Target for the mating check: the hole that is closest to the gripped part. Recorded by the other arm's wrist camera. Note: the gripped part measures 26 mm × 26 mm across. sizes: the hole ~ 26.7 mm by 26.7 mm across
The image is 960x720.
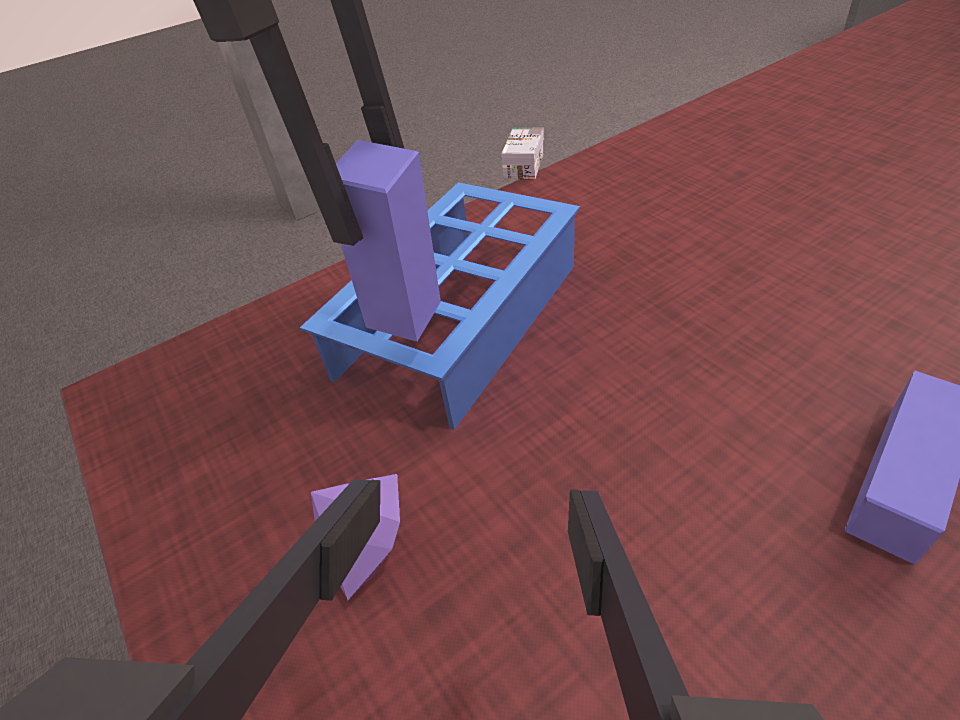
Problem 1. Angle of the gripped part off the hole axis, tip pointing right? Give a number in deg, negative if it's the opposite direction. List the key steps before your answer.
Tip at (404, 315)
50 mm back along its center line: (385, 230)
If it were straight, that would be at (380, 222)
The difference has a component of 3.2 px right
At about 2.5 px/mm, that's 3.2 / 2.5 = 1.3 mm
Its back end leans asin(1.3 / 50) = 1° that way, so its tip points left
Final answer: -1

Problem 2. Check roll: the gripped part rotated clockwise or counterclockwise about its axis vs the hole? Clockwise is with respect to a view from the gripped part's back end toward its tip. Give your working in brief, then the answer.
Across its tip, its midline runs from (381, 309) to (427, 322)
Matched to the hole, that would run from (383, 307) to (425, 324)
So it's rolled about 8° counterclockwise
Final answer: counterclockwise

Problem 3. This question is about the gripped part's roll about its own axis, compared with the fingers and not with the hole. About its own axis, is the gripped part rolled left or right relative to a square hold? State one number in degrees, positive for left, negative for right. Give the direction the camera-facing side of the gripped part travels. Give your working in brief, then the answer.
Across its tip, its midline runs from (381, 309) to (427, 322)
Square in the fingers, that would run from (383, 307) to (425, 324)
So it's rolled about 9° right
Final answer: -9

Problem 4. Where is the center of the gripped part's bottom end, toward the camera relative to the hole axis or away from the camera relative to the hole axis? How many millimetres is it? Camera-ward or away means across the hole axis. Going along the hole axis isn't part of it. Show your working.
Tip at (404, 315), hole at (424, 328)
Gap along the axis ≈ 17.3 mm
Pushed straight in, it lands at (411, 342)
Its miss has a component of 10.9 px toward the camera
Scale that way ≈ 1.34 px/mm
Offset = 10.9 / 1.34 = 8.1 mm
Final answer: toward, 8.1 mm

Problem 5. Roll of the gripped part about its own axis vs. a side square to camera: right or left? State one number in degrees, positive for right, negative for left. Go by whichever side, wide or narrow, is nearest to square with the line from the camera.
-35

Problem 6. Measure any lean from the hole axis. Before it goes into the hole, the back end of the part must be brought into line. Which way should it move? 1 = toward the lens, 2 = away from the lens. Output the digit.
2

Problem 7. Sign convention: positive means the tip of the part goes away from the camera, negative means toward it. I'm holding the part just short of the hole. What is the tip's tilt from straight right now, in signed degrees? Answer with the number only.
7

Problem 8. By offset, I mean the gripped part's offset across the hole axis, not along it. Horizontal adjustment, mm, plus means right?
8.1 mm

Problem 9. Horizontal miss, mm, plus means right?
-8.1 mm
